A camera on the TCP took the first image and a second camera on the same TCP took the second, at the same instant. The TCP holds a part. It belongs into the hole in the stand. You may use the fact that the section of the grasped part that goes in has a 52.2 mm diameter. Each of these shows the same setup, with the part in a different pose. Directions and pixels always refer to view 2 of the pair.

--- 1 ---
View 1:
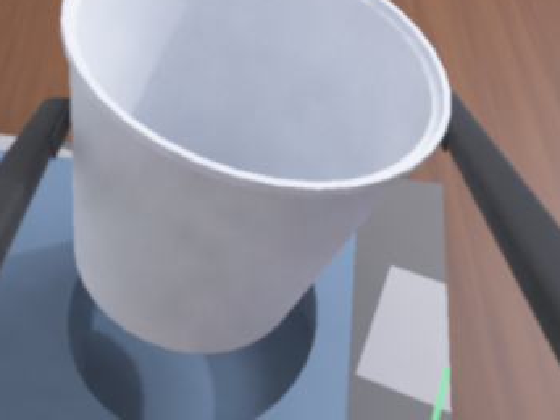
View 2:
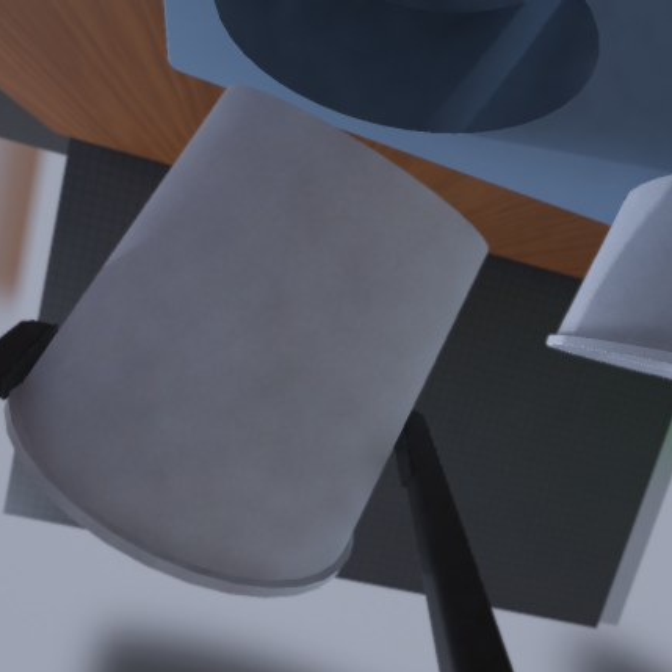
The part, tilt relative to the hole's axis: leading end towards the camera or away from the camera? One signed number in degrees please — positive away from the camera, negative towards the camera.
-6
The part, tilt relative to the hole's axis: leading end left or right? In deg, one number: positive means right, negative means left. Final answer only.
17
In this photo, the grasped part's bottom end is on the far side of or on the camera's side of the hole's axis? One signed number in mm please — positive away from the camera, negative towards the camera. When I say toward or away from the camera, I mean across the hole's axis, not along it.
4.4

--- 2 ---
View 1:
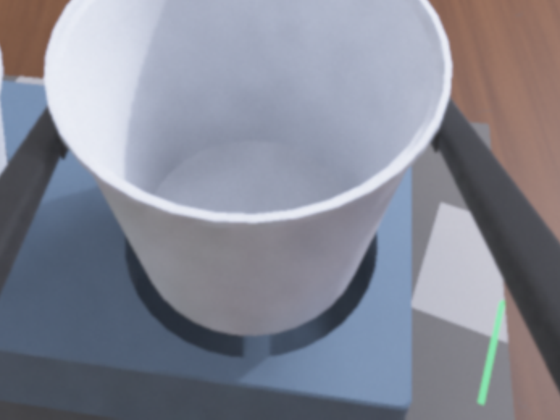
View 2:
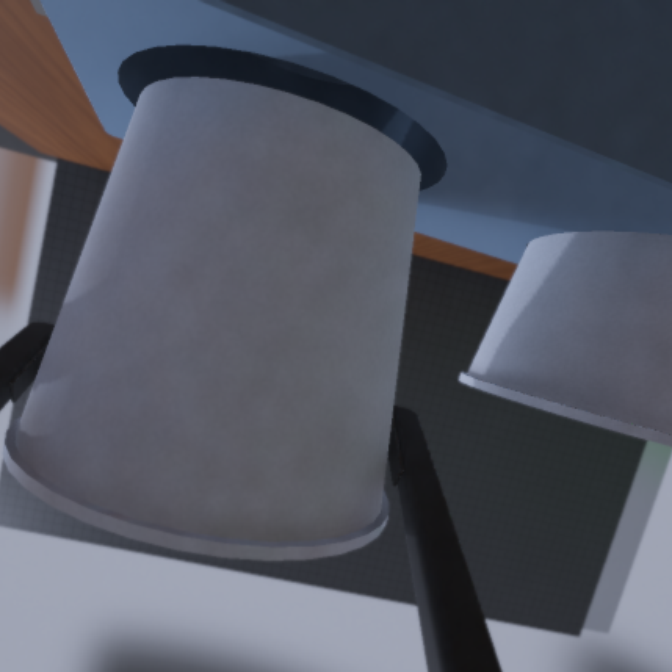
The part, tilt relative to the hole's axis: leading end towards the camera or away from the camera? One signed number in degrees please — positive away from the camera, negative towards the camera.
0
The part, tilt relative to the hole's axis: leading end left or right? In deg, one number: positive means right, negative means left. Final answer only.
0
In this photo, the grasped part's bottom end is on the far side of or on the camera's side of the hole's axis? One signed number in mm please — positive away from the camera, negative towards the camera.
0.0

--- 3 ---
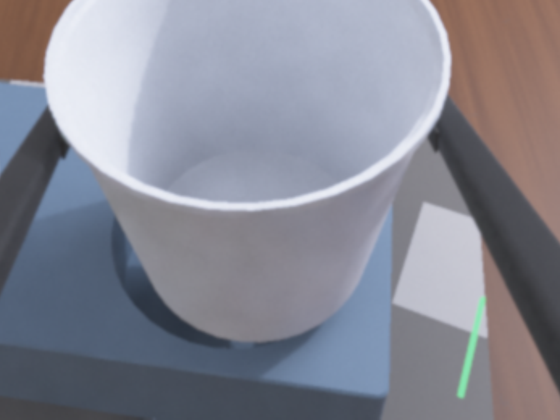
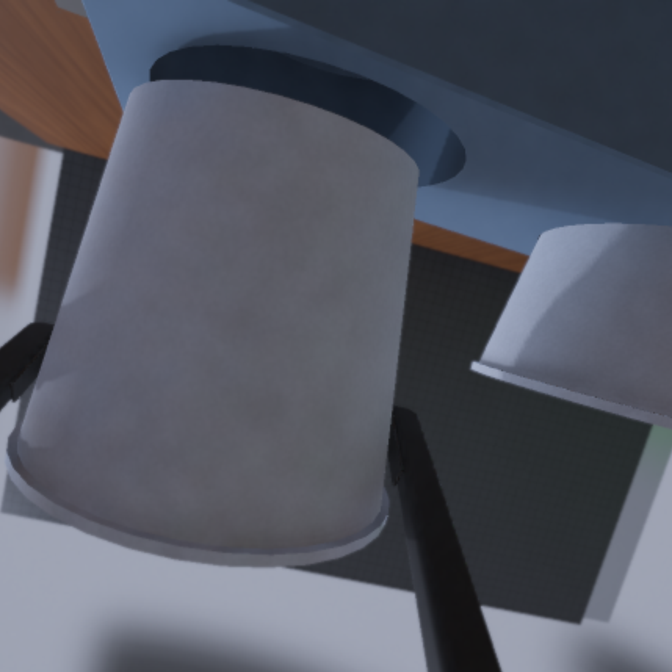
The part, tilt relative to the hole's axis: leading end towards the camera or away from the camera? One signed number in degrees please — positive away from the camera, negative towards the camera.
-2
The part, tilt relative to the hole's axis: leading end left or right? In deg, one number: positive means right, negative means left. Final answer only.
-1
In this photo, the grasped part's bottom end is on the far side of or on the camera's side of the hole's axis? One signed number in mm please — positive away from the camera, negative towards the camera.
-5.2

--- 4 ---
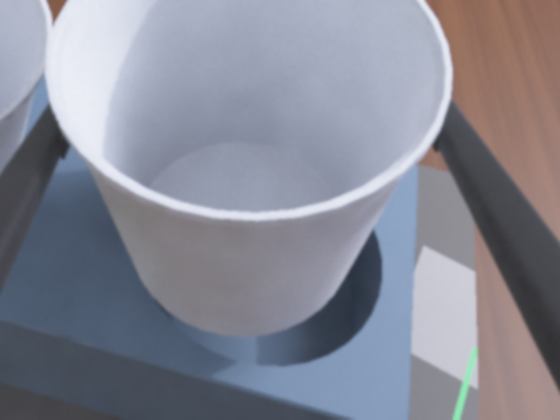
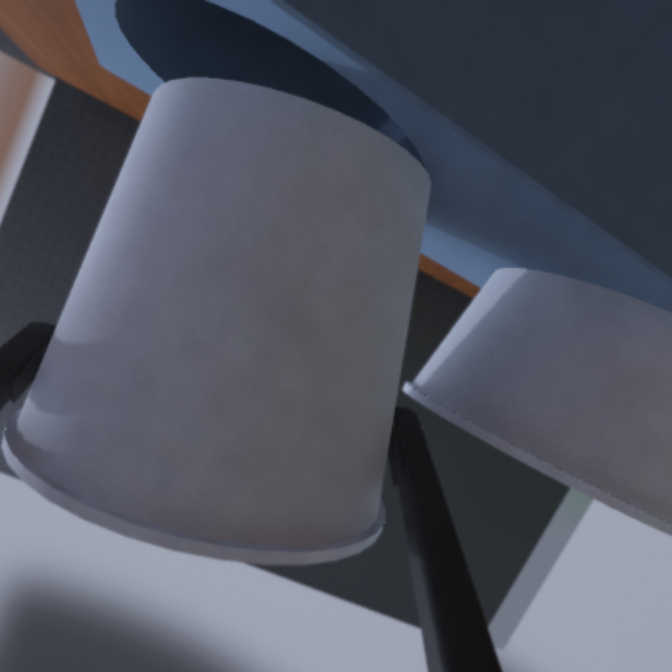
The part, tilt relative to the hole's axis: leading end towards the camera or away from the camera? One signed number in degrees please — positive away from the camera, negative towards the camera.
2
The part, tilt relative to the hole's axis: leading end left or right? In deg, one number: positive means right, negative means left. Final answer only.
-9
